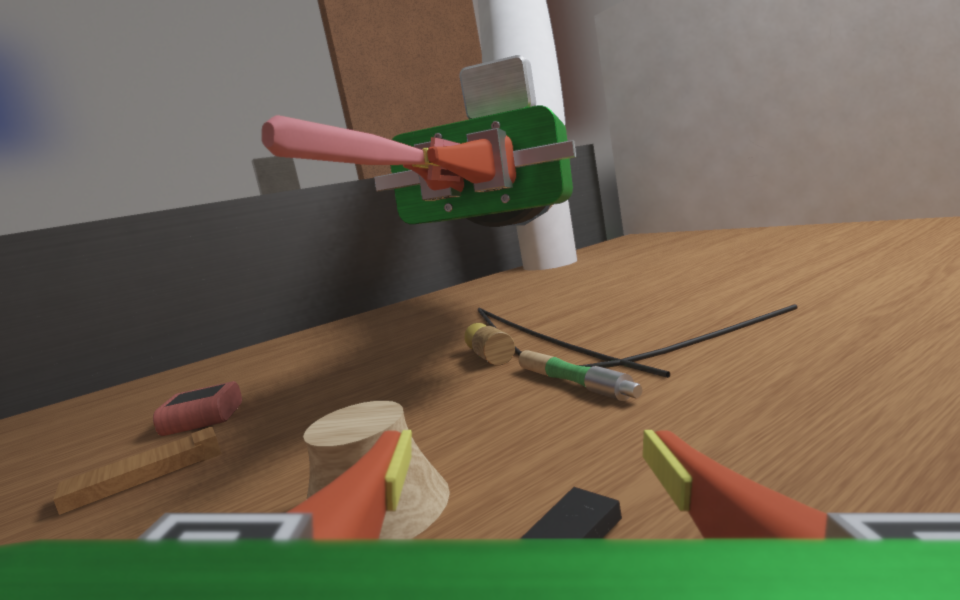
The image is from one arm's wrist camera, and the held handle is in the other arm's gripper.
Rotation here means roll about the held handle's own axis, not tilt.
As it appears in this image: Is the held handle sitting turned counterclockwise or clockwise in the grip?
Clockwise
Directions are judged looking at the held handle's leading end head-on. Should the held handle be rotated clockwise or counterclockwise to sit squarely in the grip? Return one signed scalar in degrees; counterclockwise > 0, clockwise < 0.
16
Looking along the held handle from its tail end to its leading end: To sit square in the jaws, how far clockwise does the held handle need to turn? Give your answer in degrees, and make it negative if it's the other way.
16
